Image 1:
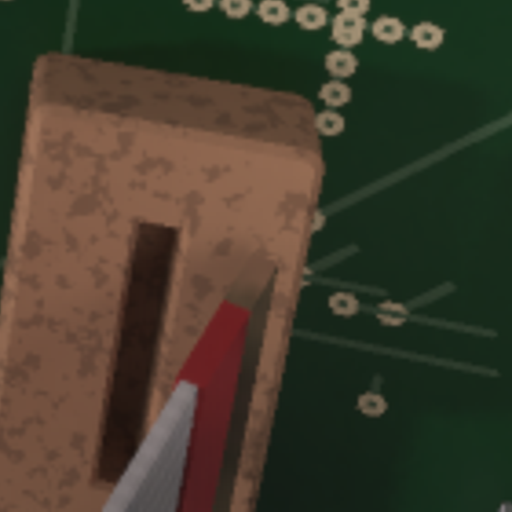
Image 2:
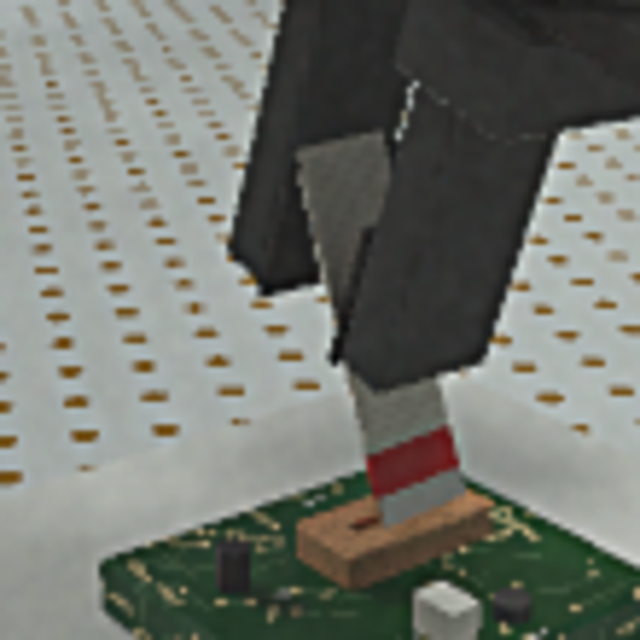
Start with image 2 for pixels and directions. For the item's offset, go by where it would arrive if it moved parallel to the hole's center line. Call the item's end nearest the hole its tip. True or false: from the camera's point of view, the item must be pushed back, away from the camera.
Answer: True
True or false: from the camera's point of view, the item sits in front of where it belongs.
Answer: True
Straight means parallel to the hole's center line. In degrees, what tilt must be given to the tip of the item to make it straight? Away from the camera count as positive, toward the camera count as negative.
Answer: +14°
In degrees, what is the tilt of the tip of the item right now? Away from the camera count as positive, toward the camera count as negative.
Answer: -14°
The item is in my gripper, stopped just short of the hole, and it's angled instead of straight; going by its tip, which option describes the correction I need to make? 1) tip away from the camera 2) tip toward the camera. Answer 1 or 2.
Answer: 1
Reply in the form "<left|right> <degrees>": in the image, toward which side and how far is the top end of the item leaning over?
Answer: left 15
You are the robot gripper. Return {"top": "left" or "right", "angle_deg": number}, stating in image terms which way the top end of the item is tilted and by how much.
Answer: {"top": "left", "angle_deg": 15}
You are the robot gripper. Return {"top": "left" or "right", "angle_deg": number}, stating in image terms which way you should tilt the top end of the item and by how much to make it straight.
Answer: {"top": "right", "angle_deg": 15}
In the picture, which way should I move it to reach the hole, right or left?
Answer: left
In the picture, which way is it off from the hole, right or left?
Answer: right
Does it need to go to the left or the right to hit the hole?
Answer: left
